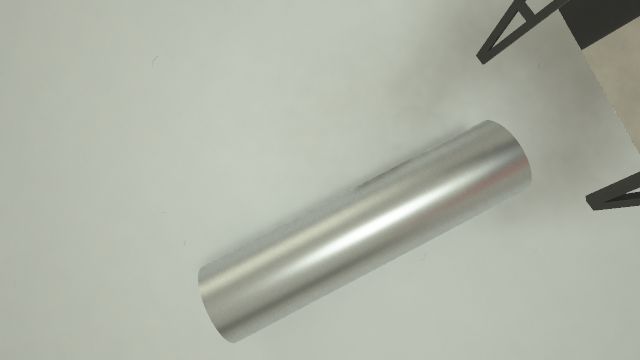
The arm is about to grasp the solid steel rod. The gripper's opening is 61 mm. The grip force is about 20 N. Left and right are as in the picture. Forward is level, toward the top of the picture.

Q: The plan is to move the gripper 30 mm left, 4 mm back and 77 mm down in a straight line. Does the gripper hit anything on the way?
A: Yes.
